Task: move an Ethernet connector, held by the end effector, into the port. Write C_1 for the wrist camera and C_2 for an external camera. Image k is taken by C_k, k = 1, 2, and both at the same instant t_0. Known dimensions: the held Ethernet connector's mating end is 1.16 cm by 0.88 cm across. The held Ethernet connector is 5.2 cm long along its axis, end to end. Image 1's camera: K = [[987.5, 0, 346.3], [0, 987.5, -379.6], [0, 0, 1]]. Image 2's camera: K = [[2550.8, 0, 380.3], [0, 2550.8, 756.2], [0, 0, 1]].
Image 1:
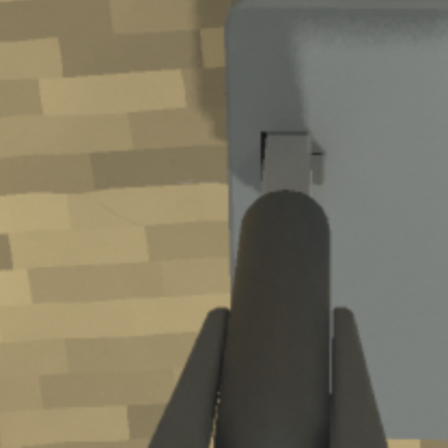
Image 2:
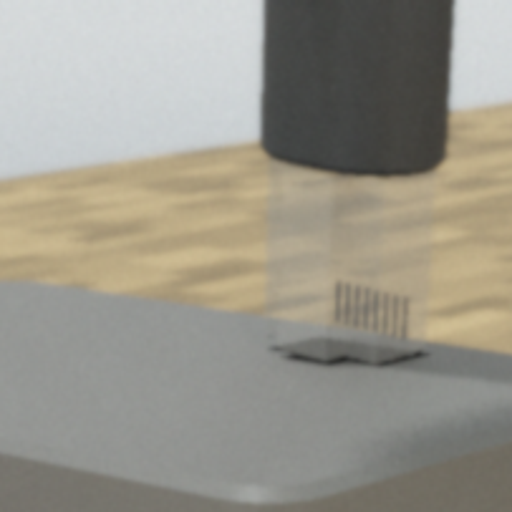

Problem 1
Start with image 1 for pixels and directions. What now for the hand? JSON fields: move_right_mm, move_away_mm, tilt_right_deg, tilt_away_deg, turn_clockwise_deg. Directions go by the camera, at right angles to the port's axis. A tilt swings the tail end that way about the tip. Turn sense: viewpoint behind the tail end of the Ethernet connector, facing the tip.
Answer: {"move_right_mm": -0.8, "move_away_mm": 0.3, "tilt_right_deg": -2, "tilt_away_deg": 5, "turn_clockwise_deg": 0}
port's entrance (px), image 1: (284, 168)
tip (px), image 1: (289, 170)
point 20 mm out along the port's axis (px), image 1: (270, 277)
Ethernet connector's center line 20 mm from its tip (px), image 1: (283, 269)
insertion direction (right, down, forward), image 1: [0.02, -0.16, 0.99]
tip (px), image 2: (344, 344)
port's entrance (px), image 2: (349, 351)
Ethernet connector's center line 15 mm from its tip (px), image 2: (352, 158)
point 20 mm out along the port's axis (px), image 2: (350, 99)
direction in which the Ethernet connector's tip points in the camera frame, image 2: [-0.05, 0.91, 0.42]
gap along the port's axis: 0.7 mm
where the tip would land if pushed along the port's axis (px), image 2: (344, 353)
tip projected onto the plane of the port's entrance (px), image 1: (290, 167)
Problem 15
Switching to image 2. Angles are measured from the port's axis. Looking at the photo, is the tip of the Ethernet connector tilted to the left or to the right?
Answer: To the left.
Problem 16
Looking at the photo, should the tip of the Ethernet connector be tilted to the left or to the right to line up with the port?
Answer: To the right.
